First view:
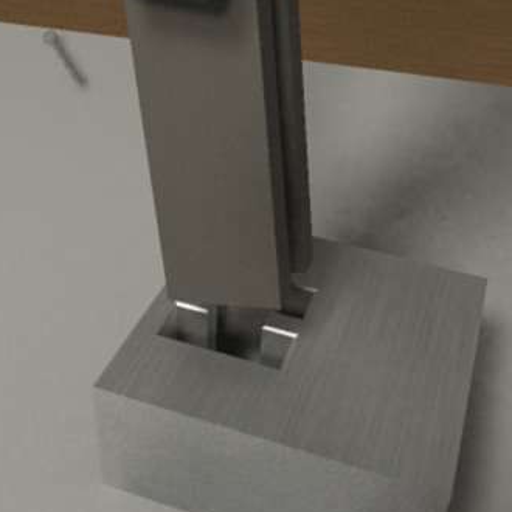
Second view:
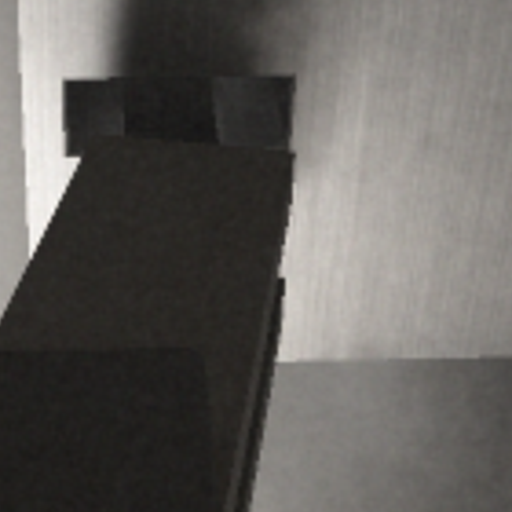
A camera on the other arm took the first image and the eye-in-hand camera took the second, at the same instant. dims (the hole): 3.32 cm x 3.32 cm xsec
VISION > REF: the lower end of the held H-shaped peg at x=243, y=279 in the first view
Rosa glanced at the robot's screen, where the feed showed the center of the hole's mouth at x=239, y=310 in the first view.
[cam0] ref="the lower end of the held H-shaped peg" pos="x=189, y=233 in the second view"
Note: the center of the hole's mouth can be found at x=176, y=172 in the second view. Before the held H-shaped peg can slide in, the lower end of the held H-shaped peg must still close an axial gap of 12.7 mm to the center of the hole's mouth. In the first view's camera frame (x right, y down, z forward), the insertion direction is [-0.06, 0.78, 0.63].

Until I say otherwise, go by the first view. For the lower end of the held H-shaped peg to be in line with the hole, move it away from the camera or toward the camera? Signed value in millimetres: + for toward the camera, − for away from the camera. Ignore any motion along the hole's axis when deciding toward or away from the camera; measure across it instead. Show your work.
The first view: tip at x=243, y=279, hole at x=239, y=310
The second view: tip at x=189, y=233, hole at x=176, y=172
Let g be the gap along the axis, d the offset away from the first view's camera, and s the offset to the right in the first view
s ≈ 0.5 mm
In the first view it looks 8.2 mm out along the axis: 0.76 g + 0.65 d = 8.2
In the second view it looks 9.1 mm out along the axis: 0.58 g - 0.8 d - 0.15 s = 9.1
Solving: g = 12.7 mm, d = -2.3 mm
Answer: -2.3

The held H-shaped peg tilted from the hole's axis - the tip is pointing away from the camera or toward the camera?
Toward

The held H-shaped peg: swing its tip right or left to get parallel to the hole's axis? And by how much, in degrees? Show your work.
Tip at x=243, y=279
50 mm back along its center line: x=223, y=81
If it were straight, that would be at x=255, y=98
The difference has a component of 34.1 px left
At about 4.5 px/mm, that's 34.1 / 4.5 = 7.6 mm
Its rear end leans asin(7.6 / 50) = 9° that way, so its tip points right
Answer: Left, 9°

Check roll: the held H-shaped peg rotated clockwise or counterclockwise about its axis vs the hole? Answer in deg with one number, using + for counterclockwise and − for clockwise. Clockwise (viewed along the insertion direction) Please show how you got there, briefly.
Across its tip, its midline runs from x=191, y=275 to x=298, y=283
Matched to the hole, that would run from x=191, y=275 to x=298, y=283
So it's rolled about 0°
Answer: 0
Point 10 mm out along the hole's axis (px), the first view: x=241, y=281
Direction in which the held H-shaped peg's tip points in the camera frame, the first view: [0.09, 0.90, 0.42]
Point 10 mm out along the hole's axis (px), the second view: x=180, y=211
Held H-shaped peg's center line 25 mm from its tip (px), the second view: x=162, y=318
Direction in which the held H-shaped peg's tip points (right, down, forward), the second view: [0.20, -0.47, 0.86]
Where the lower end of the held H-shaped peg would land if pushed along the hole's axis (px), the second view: x=183, y=183
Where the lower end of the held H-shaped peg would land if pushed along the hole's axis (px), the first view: x=241, y=316

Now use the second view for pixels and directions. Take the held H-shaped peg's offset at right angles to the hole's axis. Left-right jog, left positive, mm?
0.9 mm

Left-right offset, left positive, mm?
-0.9 mm
